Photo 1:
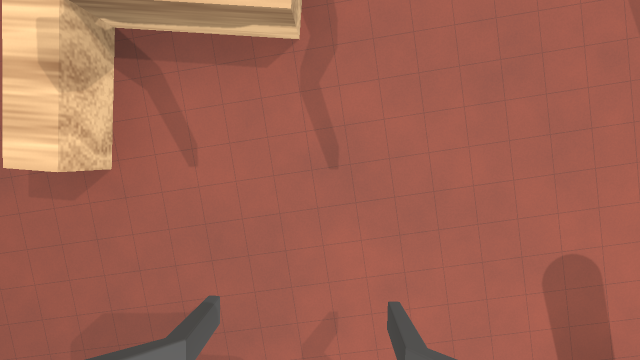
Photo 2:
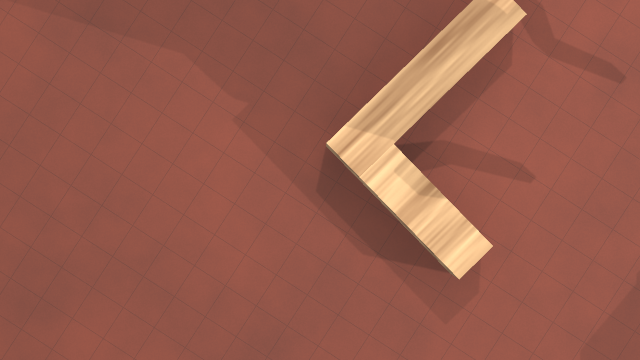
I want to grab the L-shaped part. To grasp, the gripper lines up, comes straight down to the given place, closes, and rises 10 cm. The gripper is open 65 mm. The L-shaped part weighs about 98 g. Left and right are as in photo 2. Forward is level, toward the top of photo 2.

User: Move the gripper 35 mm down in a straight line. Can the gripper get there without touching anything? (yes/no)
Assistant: yes
